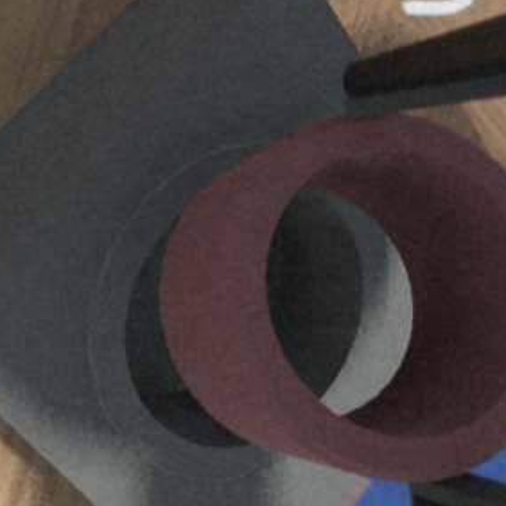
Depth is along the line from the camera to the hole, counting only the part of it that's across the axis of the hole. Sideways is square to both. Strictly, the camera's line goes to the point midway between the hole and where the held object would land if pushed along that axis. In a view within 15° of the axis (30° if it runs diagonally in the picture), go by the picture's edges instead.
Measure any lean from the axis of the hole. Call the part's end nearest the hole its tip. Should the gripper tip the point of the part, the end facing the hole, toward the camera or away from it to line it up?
Toward the camera

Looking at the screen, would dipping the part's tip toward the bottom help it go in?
No

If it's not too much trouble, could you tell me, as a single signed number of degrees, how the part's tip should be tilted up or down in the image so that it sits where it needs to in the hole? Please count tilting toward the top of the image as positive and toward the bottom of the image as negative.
+13.0°

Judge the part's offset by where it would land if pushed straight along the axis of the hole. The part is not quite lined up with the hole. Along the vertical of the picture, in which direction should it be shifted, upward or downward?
Downward

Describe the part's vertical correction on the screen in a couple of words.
Move it down

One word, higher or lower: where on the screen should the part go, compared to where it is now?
lower
